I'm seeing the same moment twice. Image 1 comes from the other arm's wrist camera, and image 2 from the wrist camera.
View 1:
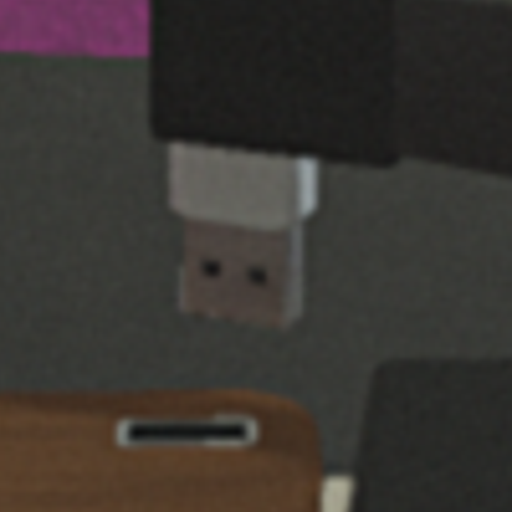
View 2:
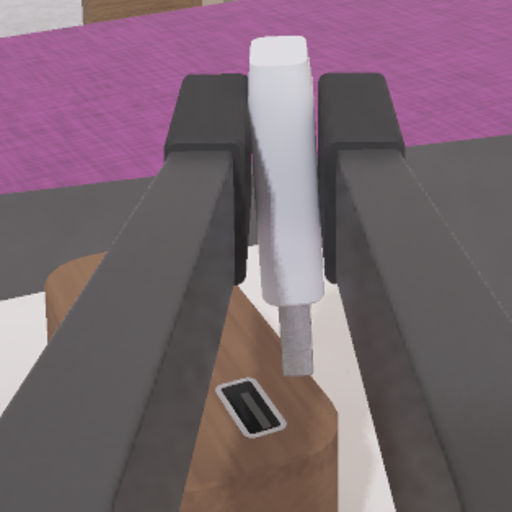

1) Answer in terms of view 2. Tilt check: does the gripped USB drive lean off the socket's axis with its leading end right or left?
right
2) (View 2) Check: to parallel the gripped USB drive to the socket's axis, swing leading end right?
no
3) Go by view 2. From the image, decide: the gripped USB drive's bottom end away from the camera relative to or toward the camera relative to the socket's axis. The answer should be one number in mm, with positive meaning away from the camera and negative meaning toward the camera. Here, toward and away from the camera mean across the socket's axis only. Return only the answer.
-3.1
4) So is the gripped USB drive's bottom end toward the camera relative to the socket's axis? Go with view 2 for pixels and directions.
yes
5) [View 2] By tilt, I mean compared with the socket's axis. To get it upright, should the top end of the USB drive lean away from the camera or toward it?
away
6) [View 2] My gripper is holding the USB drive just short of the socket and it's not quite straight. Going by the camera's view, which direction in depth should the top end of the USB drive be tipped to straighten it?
Away from the camera
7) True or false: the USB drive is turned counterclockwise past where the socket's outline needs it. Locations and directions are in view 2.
False
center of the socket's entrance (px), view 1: (187, 432)
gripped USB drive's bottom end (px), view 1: (241, 313)
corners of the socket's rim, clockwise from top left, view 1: (127, 423), (247, 421), (248, 441), (125, 443)
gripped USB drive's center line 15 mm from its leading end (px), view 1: (243, 183)
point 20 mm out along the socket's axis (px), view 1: (186, 254)
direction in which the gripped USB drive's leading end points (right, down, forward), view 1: [-0.06, 0.94, 0.33]
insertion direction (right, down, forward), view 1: [-0.04, 0.96, 0.27]
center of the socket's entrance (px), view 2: (250, 406)
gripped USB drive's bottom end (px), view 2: (297, 351)
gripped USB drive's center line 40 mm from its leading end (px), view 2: (281, 103)
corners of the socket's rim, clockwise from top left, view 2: (219, 388), (250, 380), (282, 425), (250, 435)
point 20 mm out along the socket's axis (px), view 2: (248, 289)
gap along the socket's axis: 11.3 mm
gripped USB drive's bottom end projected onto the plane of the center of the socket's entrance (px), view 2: (298, 418)
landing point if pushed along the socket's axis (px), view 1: (241, 411)
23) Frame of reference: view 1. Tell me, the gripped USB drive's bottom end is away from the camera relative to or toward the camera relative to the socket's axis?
away
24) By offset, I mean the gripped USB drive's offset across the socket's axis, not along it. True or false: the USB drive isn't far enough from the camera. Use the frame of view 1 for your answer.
False
